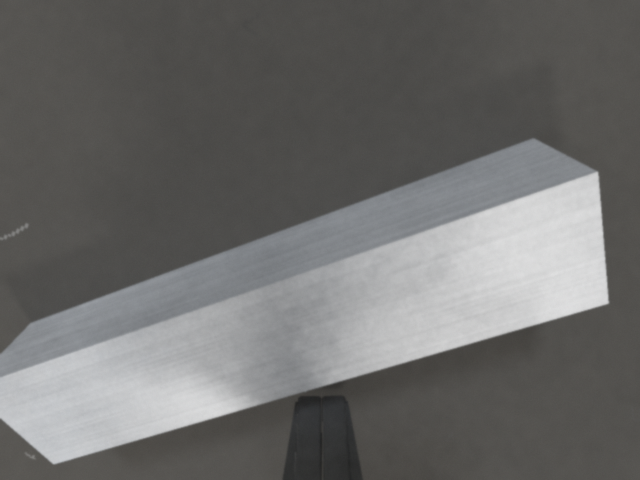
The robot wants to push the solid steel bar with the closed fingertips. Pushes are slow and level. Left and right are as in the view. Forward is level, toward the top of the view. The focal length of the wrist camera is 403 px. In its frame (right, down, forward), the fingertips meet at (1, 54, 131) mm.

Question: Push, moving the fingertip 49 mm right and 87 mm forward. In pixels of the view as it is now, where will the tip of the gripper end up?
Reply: (542, 140)

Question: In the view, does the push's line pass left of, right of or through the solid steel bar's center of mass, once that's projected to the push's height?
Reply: Right of it

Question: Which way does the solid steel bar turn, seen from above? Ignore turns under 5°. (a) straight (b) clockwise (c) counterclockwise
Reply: c

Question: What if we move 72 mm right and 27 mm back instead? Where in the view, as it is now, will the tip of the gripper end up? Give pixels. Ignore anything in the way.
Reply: (525, 458)

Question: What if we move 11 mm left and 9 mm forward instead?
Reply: (287, 387)

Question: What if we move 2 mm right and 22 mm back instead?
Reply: (328, 451)

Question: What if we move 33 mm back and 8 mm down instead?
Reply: (321, 450)

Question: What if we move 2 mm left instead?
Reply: (315, 408)

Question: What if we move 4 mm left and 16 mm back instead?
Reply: (310, 440)
